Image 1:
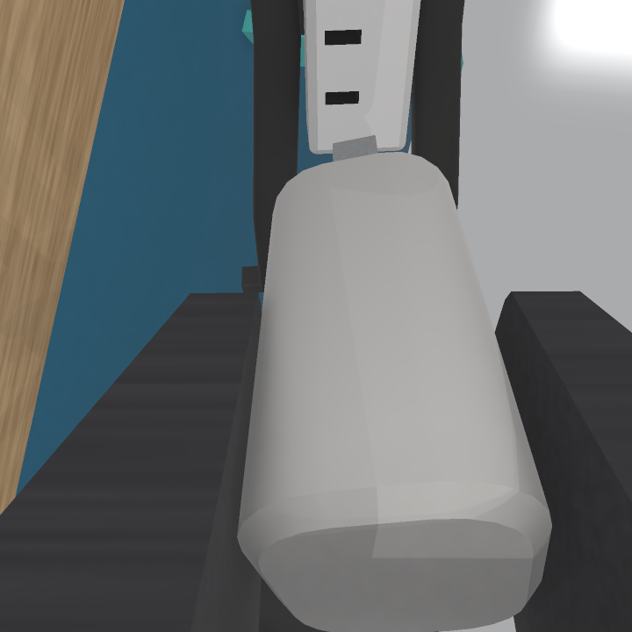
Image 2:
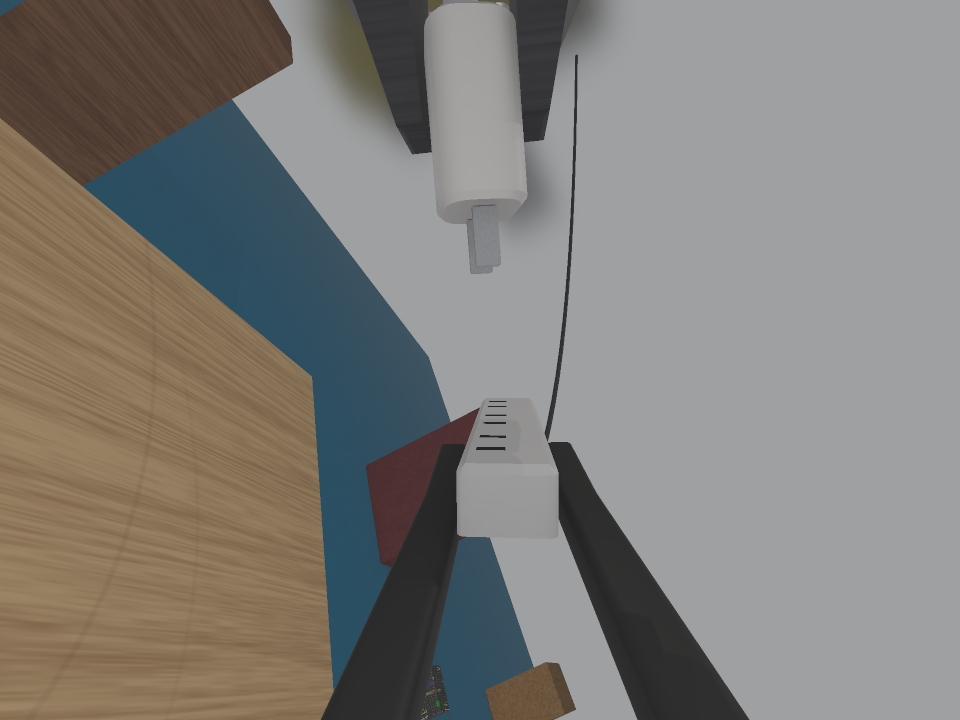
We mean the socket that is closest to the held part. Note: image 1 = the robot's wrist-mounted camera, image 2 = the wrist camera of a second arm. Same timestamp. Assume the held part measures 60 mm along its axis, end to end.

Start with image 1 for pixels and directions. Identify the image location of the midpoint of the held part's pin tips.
x=361, y=180
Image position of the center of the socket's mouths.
x=342, y=68
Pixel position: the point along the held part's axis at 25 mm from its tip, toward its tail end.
x=371, y=288
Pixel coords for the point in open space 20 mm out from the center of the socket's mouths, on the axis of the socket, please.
x=352, y=107
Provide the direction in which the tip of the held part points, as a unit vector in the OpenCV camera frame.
[0.01, -0.71, 0.71]
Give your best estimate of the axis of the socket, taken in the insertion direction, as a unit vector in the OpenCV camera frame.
[-0.06, -0.69, 0.72]
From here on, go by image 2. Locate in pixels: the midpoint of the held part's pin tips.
x=485, y=270
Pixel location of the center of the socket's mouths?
x=491, y=442
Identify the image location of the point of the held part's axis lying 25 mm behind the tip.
x=477, y=174
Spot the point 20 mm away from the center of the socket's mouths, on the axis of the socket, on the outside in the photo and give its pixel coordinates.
x=491, y=369
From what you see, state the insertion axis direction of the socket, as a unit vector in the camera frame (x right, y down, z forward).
[0.01, 1.00, 0.07]
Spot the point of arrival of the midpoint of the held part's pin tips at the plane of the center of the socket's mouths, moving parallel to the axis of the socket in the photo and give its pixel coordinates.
x=486, y=441
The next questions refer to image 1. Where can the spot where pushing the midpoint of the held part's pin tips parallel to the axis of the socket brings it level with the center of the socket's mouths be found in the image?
x=335, y=68
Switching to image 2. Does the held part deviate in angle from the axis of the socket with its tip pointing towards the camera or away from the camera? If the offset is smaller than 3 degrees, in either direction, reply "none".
none
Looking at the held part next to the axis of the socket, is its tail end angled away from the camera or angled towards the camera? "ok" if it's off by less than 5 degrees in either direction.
ok
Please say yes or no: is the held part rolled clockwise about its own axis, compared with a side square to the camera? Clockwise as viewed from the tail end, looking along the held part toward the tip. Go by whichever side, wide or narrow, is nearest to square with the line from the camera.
no
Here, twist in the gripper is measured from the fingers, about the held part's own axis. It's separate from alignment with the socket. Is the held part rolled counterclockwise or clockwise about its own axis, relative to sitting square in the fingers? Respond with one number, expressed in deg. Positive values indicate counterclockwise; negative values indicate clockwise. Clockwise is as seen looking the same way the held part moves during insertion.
12
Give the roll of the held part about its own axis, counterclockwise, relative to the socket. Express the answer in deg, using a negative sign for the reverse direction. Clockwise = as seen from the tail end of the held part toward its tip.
12
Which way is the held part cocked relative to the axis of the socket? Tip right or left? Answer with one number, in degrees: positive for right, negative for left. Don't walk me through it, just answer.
4
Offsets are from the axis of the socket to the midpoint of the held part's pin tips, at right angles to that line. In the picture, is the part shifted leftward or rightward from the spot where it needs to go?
It's shifted leftward.
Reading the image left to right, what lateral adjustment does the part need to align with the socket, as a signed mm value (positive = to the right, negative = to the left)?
+1.5 mm
